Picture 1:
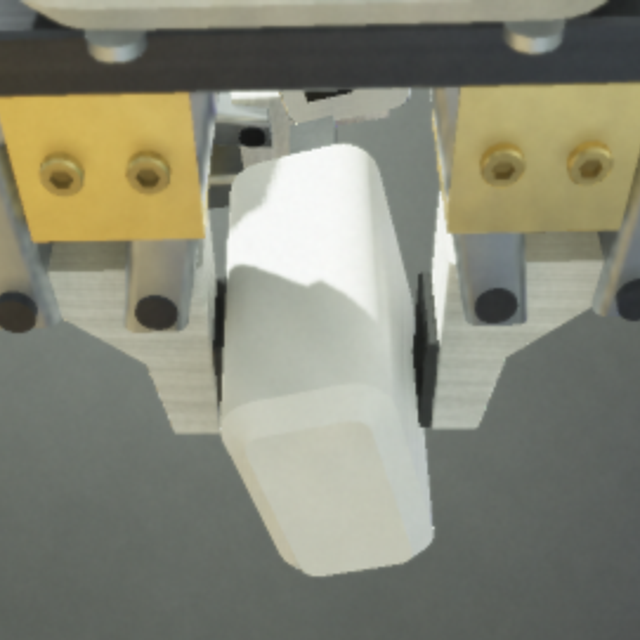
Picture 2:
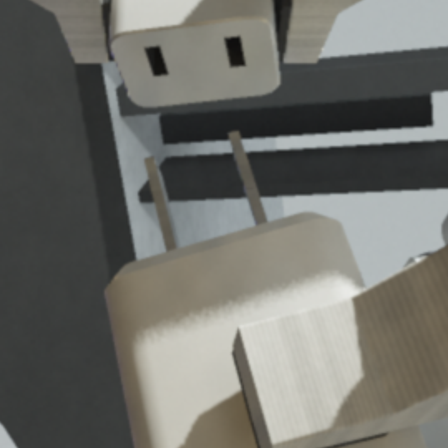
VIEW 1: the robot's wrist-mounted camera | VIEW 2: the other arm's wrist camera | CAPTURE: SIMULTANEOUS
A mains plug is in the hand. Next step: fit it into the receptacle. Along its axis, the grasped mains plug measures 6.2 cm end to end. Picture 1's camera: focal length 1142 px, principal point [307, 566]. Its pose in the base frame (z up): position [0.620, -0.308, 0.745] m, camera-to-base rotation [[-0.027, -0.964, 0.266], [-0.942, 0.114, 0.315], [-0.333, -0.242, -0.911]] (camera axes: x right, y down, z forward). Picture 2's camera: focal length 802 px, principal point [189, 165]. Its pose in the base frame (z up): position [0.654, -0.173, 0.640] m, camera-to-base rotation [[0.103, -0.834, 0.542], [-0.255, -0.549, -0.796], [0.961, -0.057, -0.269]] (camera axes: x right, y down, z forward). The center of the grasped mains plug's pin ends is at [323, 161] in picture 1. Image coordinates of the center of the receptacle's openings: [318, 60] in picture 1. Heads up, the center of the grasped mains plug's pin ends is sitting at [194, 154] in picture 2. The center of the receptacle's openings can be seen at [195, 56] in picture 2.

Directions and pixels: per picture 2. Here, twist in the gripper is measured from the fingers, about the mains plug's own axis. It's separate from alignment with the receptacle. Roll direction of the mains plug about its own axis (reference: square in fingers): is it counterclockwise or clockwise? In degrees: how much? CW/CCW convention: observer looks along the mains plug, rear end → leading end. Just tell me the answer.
14.0° counterclockwise
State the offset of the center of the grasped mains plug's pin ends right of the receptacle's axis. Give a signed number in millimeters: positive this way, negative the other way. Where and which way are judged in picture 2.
0
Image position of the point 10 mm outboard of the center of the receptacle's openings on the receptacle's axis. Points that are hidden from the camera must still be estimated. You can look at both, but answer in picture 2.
[196, 107]
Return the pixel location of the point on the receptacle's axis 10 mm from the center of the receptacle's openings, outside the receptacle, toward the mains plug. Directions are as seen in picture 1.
[320, 113]
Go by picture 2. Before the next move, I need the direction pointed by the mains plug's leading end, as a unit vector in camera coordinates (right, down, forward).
[-0.23, -0.82, 0.52]
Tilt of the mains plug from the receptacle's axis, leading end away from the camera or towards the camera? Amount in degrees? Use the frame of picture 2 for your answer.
0.0°
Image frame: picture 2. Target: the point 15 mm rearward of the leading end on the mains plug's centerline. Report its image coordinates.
[219, 242]
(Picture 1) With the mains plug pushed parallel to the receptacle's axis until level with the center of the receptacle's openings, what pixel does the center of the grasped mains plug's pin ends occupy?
[319, 62]
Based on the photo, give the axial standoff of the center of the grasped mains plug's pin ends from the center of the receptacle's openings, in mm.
18
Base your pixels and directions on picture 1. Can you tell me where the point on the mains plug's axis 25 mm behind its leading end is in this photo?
[327, 279]
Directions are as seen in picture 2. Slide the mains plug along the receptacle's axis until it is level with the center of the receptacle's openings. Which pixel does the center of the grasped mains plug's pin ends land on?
[192, 57]
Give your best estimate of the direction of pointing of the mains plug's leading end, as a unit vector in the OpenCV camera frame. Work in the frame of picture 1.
[-0.01, -0.82, 0.57]
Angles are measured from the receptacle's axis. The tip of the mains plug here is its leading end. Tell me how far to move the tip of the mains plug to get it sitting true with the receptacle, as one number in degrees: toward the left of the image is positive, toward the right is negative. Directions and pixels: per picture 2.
-12.9°
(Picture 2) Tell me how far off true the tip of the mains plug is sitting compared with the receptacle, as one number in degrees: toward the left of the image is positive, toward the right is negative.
12.9°
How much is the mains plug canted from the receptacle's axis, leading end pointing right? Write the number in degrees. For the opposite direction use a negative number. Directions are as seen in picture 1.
+0.6
